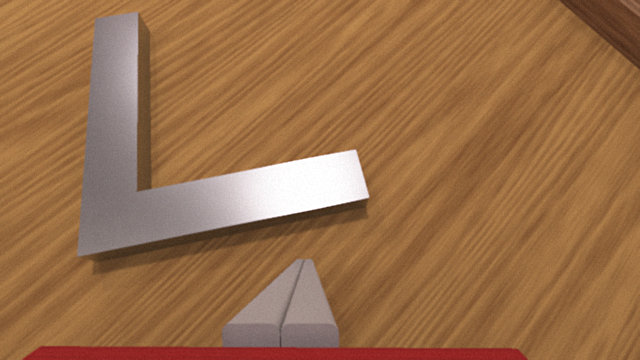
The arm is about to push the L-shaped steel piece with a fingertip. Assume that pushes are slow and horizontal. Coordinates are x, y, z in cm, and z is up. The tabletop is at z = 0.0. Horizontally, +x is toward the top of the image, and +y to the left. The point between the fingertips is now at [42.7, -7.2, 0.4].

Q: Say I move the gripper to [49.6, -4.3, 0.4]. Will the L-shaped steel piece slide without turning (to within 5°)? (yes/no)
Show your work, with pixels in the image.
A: The push goes from [304, 272] to [256, 146].
In the image, it goes mostly up.
The center of mass is at [173, 152]. Projected to the push's height, it's at [176, 155].
The push's line passes right of the center of mass.
Pushing up, right of the center of mass, turns it counterclockwise.
Answer: no
